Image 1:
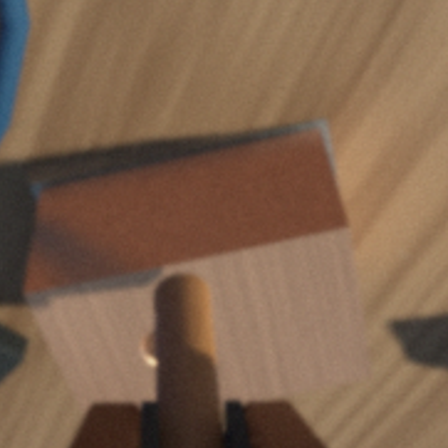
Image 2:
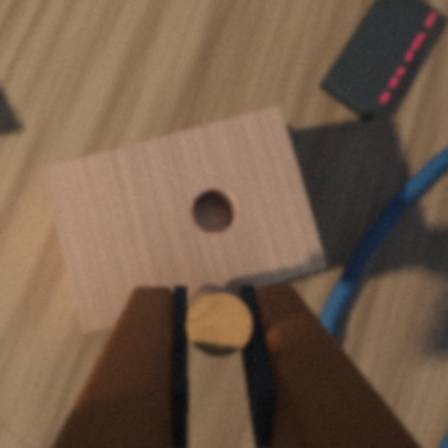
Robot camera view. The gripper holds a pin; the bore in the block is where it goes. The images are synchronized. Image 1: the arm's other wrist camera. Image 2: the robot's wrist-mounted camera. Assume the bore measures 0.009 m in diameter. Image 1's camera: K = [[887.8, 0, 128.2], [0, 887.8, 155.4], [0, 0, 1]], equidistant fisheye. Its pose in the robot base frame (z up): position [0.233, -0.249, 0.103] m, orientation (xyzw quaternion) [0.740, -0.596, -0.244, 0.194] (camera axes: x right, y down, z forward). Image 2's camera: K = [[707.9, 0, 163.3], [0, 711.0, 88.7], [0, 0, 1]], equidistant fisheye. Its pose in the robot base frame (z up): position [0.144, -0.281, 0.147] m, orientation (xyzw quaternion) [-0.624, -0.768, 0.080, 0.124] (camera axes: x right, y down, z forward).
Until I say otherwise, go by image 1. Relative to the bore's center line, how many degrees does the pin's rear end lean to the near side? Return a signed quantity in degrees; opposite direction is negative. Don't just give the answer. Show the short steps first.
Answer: If it were straight, the pin would be seen about 43° from end-on
It's seen about 43° from end-on
Its rear end leans 43 - 43 = 0°
So: 0
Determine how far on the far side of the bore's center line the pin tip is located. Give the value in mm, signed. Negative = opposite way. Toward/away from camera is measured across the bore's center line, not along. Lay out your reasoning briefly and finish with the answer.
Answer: Tip at (181, 294), bore at (169, 347)
Gap along the axis ≈ 7.2 mm
Pushed straight in, it lands at (180, 262)
Its miss has a component of 84.7 px to the near side
Scale that way ≈ 4.56 px/mm
Offset = 84.7 / 4.56 = 18.6 mm
So: -18.6
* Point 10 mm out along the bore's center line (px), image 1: (170, 392)
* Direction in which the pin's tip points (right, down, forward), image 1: [0.00, -0.55, 0.83]
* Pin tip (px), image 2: (209, 304)
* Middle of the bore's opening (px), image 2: (214, 211)
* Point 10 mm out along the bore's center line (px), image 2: (216, 207)
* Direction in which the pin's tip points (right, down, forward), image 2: [0.04, 0.24, 0.97]
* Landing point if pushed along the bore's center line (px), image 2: (208, 302)
